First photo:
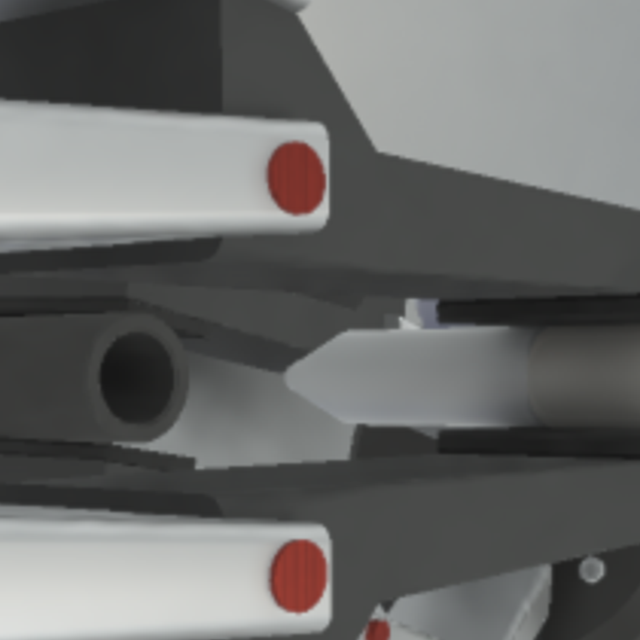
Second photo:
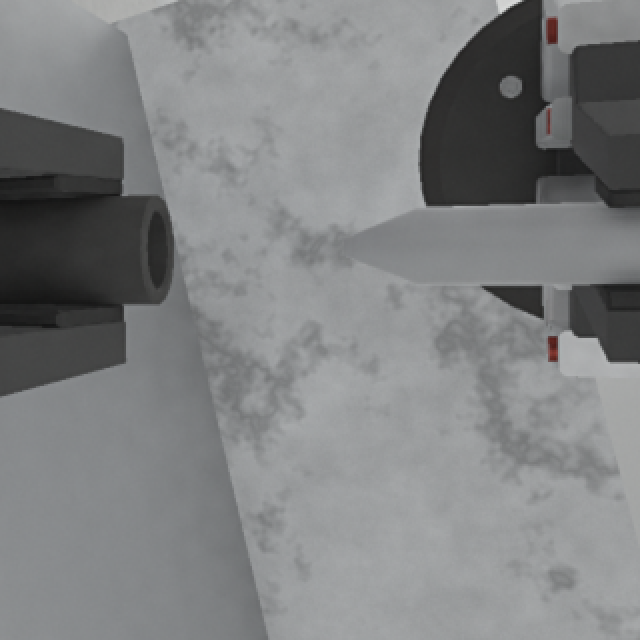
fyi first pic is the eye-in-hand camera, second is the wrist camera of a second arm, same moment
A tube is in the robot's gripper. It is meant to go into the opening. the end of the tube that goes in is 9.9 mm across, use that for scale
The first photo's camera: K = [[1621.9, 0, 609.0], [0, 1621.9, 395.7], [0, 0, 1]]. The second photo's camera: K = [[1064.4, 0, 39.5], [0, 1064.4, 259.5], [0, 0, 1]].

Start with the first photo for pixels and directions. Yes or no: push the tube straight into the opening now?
Yes. It's lined up and straight, so push it straight in.
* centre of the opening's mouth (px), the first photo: (140, 378)
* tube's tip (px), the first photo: (293, 377)
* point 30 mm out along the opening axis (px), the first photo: (324, 377)
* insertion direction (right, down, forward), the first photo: [-0.83, 0.00, 0.57]
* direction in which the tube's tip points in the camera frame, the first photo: [-0.83, 0.00, 0.57]
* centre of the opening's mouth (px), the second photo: (159, 249)
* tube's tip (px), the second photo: (344, 247)
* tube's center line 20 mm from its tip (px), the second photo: (510, 244)
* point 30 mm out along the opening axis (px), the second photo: (382, 246)
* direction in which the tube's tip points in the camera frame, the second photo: [-0.92, 0.01, 0.39]
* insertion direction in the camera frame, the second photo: [-0.92, 0.01, 0.39]
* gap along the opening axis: 25 mm
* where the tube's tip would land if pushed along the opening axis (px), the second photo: (159, 249)
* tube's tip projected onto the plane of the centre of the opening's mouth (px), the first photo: (140, 378)
